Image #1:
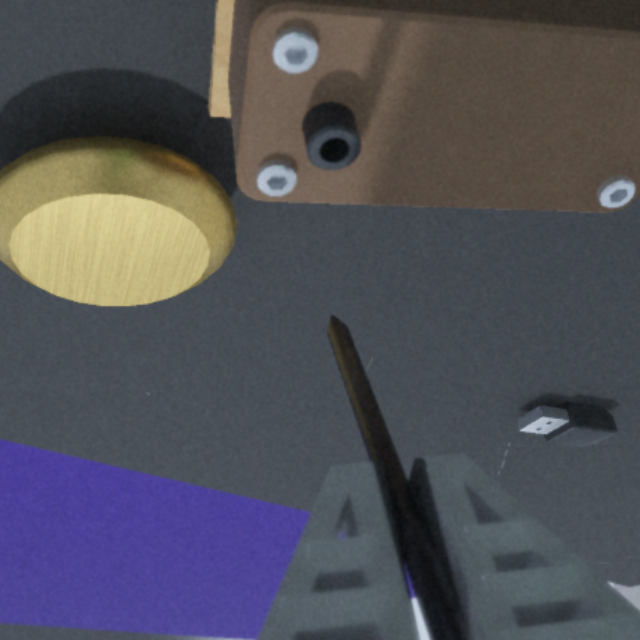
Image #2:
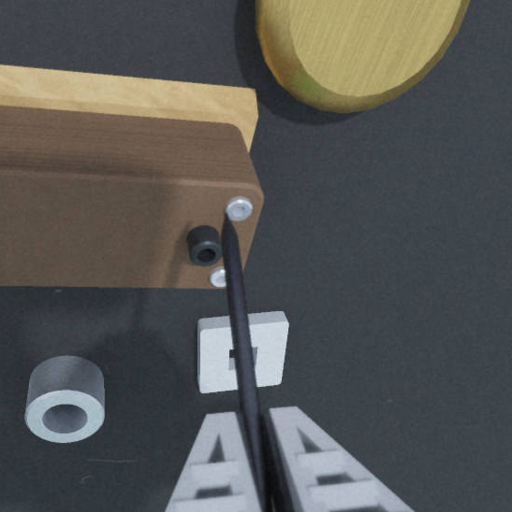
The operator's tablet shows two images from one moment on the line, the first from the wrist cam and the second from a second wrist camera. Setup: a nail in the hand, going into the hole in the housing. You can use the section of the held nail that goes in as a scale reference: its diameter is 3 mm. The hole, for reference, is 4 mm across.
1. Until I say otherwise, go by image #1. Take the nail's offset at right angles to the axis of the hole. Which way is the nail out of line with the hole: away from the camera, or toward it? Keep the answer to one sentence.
It is out of line away from the camera.
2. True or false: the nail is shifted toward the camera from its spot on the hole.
False
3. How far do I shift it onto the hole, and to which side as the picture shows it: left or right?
4.8 mm to the right
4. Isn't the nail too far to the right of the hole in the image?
No
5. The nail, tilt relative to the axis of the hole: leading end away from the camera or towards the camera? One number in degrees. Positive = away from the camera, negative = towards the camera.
20
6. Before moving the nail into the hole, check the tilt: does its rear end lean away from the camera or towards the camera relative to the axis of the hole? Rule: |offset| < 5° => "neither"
Towards
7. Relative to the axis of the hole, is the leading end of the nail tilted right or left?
Left
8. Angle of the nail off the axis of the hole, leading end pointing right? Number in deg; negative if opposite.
-5
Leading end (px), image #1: (332, 316)
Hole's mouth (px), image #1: (334, 150)
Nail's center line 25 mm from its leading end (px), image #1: (371, 423)
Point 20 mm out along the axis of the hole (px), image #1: (359, 258)
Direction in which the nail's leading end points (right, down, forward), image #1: [-0.16, -0.44, 0.88]
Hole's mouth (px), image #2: (206, 255)
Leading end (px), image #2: (226, 213)
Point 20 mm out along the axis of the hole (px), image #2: (221, 328)
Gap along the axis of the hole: 11.1 mm
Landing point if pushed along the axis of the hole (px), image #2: (216, 176)
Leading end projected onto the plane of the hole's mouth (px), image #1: (321, 259)
